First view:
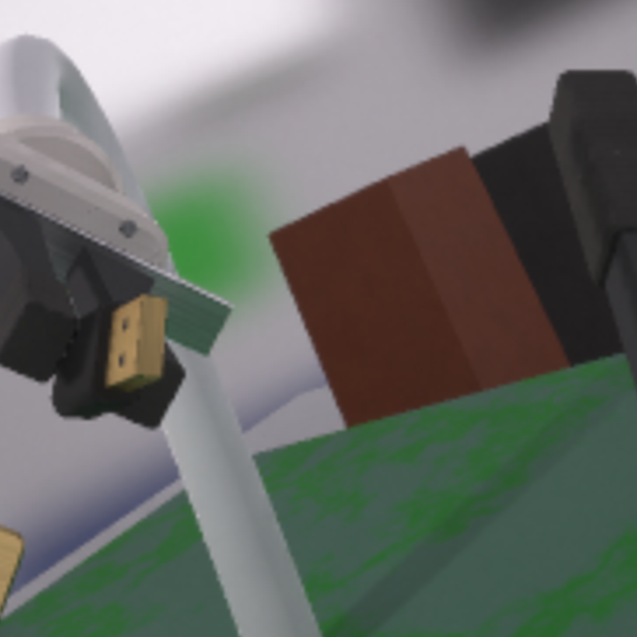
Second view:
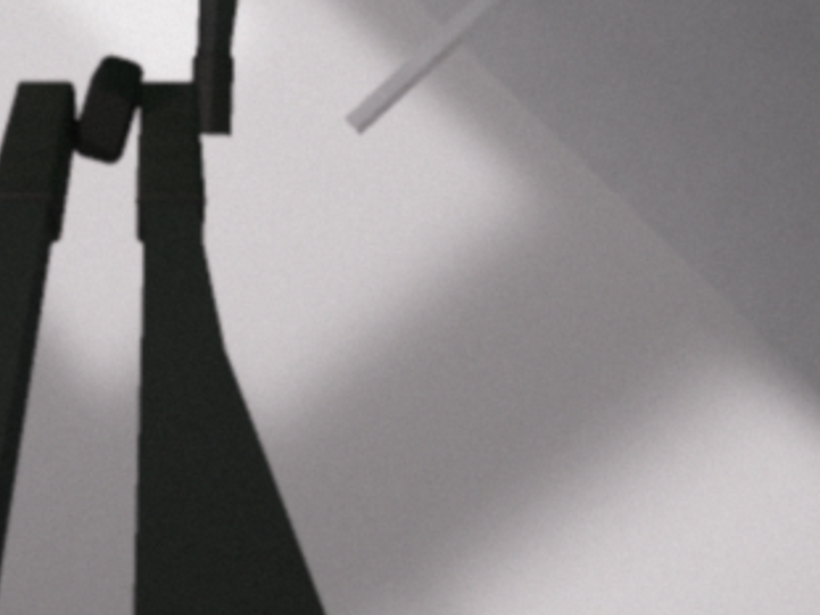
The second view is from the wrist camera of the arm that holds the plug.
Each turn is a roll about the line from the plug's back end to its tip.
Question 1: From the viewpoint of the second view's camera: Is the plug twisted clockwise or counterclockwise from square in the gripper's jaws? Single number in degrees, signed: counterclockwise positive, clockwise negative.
-16
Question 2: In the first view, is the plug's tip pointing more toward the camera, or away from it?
Toward
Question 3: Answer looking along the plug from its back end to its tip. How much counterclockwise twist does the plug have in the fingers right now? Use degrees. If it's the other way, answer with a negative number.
-16
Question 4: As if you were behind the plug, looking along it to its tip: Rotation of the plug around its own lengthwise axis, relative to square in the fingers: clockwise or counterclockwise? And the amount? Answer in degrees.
Clockwise, 16°
